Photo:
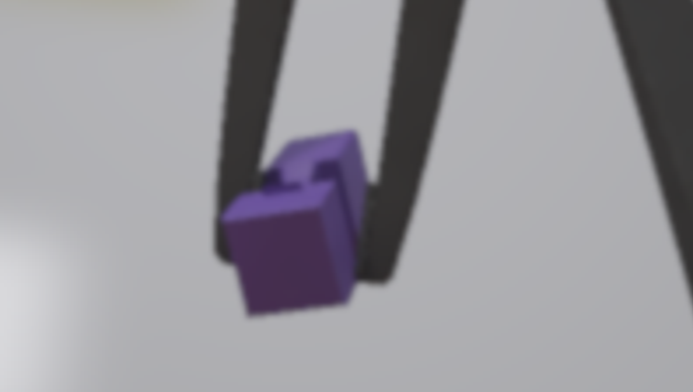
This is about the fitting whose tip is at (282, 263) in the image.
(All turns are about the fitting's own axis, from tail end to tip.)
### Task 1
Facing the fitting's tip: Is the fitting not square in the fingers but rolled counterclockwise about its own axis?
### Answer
yes

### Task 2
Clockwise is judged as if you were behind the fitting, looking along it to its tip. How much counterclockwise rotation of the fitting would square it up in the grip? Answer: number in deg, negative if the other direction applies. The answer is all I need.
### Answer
15
